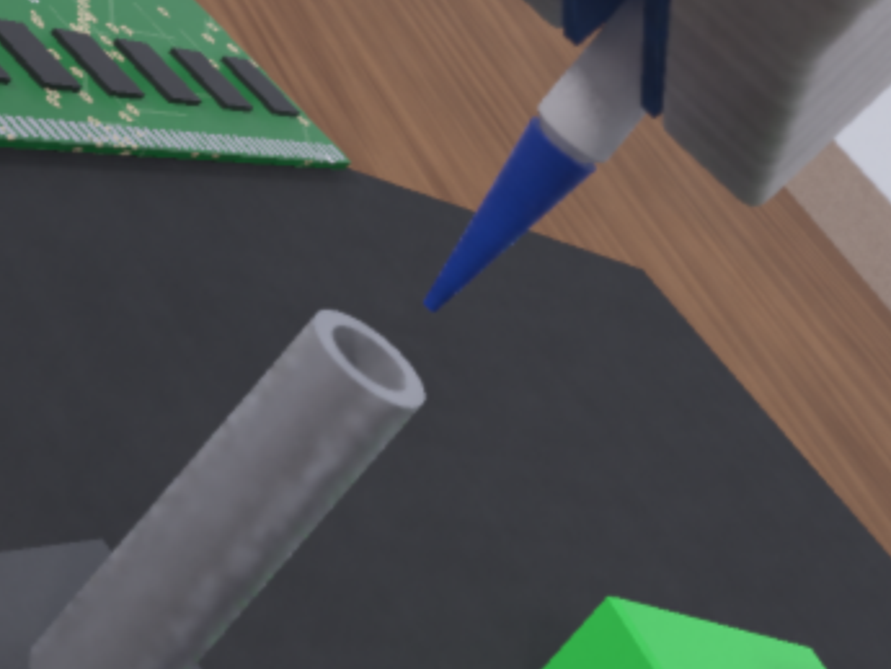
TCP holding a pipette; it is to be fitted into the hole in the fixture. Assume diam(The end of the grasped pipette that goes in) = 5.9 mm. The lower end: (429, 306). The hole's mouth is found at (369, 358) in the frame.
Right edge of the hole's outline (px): (405, 388)
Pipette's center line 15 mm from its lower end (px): (559, 149)
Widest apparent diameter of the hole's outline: 94 px
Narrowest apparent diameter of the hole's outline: 34 px
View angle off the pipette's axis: 72°
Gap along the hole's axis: 5 mm
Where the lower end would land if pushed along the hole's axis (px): (381, 362)
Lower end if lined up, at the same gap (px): (417, 302)
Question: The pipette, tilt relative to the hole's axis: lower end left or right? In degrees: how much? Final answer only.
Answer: 1° right
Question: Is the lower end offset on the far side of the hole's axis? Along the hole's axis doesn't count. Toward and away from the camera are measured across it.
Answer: Yes
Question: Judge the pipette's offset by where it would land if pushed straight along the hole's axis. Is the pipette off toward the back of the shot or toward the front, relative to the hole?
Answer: Toward the back
